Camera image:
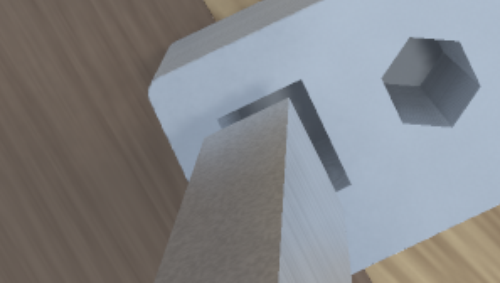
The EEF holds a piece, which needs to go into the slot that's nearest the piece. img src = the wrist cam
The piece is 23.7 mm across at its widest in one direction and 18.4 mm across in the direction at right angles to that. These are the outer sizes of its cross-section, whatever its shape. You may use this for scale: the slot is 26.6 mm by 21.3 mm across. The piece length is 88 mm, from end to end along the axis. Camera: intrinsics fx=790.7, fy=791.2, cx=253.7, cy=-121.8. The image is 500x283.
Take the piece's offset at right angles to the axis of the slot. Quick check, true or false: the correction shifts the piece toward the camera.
False
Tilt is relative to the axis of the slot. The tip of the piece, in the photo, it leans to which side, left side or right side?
right
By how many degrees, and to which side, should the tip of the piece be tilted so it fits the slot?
4° to the left
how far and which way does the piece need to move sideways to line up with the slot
2.5 mm right
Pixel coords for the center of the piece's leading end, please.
(273,171)
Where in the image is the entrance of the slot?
(284,152)
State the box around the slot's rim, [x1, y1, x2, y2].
[216, 79, 351, 224]
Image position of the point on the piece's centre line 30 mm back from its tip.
(266,248)
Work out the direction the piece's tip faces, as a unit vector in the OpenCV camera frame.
[0.06, -0.03, 1.00]
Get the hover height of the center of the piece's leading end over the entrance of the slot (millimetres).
25.9 mm
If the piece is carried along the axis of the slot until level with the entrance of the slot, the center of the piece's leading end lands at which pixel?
(270,129)
